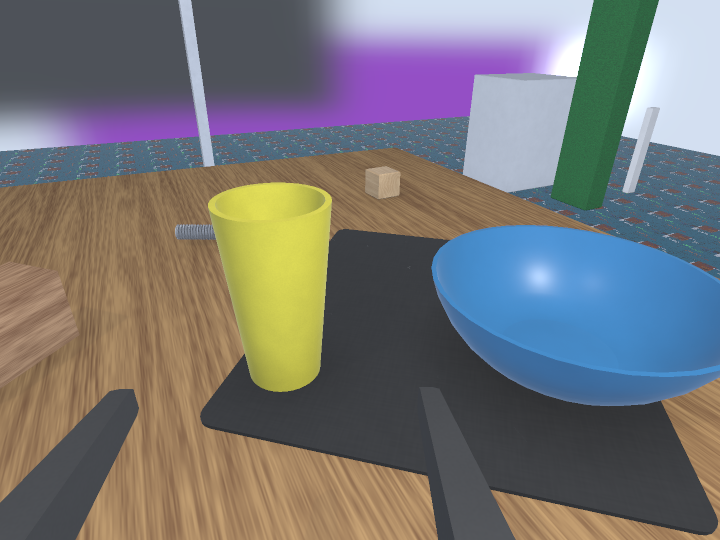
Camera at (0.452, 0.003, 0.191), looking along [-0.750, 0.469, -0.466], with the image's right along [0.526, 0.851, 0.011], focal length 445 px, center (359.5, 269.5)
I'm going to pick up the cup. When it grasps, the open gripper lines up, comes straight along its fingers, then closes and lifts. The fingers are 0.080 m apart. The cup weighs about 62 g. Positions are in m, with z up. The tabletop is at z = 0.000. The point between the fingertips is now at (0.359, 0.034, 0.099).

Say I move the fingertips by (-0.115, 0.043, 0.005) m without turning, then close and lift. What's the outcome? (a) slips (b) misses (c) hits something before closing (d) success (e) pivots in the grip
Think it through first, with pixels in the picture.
Open fingertips: (191, 223) and (346, 224)
Their height above the table: 0.104 m
Way in: clear.
The fingers overlap it by 0.021 m from their tips.
Width at the pads: 0.058 m
Once gripped, the pads press on it about 20° from head-on.
Weight: about 62 g
Center of mass: (279, 293)
The pads can hold that.
Answer: d

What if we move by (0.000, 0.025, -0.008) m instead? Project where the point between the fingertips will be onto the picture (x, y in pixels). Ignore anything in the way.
(354, 387)

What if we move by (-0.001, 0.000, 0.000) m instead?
(276, 395)
